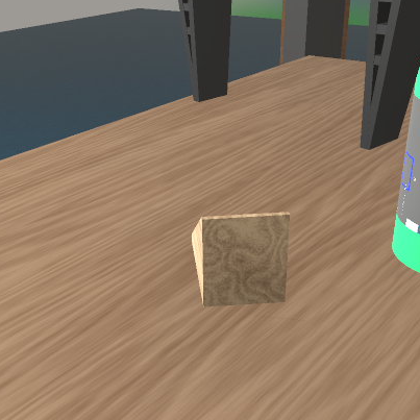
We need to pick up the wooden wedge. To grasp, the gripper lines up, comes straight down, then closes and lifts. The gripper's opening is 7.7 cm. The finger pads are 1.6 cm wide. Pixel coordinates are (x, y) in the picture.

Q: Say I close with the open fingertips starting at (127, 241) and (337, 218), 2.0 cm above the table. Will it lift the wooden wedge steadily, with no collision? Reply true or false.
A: true
